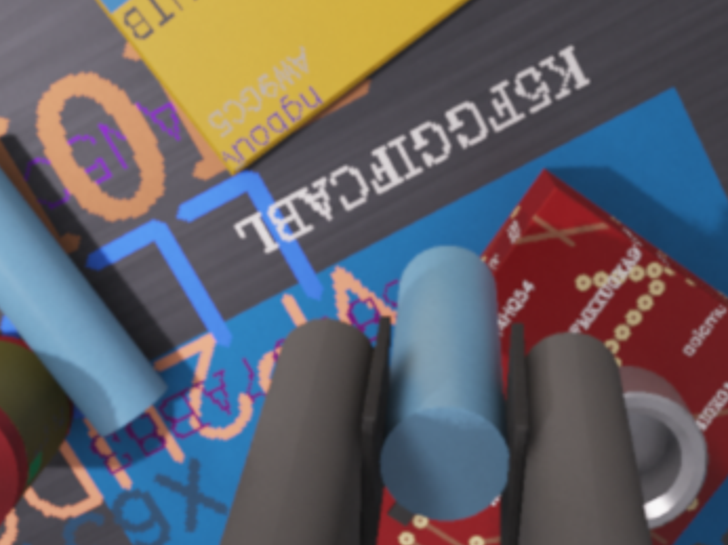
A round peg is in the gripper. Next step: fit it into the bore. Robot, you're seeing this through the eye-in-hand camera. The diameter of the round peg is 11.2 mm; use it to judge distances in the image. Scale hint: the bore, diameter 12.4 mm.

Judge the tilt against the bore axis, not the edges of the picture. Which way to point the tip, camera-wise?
Away from the camera.
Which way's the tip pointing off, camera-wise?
Toward the camera.
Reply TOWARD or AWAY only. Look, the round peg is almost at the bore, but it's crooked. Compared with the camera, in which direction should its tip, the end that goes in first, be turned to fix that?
AWAY
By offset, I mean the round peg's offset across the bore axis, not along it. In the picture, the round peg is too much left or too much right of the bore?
Too much left
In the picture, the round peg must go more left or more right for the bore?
More right
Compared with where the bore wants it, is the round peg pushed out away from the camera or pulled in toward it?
Pulled in
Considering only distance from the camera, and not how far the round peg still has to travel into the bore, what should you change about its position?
Move it farther from the camera
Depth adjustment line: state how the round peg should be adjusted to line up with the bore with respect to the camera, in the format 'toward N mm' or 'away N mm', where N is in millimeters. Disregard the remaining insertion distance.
away 28 mm
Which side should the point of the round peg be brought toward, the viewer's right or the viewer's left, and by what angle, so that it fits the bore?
The viewer's left, 3°
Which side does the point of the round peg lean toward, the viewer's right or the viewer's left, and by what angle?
The viewer's right, 3°
